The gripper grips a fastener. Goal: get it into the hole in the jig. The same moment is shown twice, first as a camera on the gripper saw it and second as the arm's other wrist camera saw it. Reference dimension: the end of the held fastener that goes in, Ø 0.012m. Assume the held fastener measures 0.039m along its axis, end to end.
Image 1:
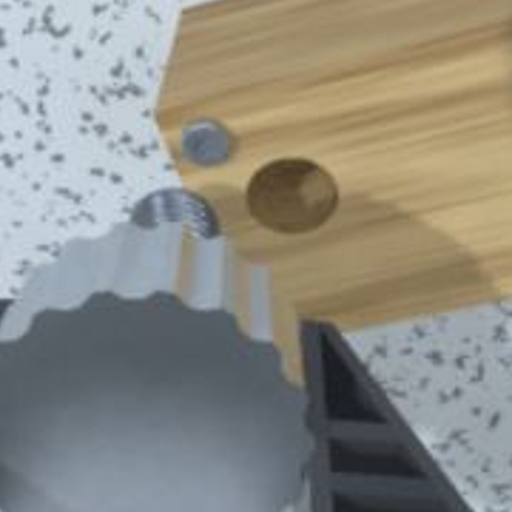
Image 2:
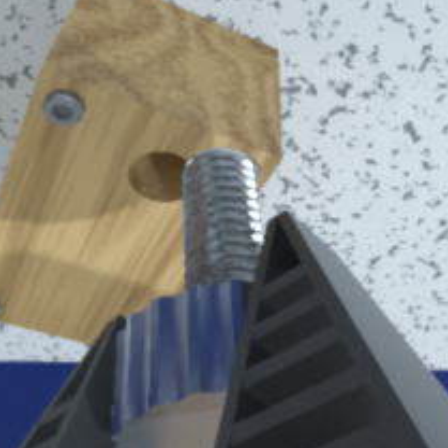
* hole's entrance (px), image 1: (292, 196)
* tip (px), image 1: (175, 227)
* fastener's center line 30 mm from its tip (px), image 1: (150, 374)
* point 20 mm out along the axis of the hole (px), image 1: (295, 297)
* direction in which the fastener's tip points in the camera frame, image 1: [-0.01, -0.29, 0.96]
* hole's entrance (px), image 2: (163, 177)
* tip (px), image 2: (218, 169)
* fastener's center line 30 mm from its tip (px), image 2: (231, 354)
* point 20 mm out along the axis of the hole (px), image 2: (146, 267)
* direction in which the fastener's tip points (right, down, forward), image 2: [-0.12, -0.71, 0.70]
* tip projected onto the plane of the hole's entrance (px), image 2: (221, 134)
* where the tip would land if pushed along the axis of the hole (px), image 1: (182, 188)
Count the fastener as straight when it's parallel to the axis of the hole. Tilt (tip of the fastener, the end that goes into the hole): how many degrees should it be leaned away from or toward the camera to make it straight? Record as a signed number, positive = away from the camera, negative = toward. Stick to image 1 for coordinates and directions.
-11°
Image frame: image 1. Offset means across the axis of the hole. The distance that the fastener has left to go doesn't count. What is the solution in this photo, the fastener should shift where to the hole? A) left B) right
B
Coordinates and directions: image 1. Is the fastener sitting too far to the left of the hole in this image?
Yes
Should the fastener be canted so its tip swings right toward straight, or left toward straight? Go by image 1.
Right
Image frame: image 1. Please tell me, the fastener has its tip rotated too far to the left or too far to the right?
Too far to the left.
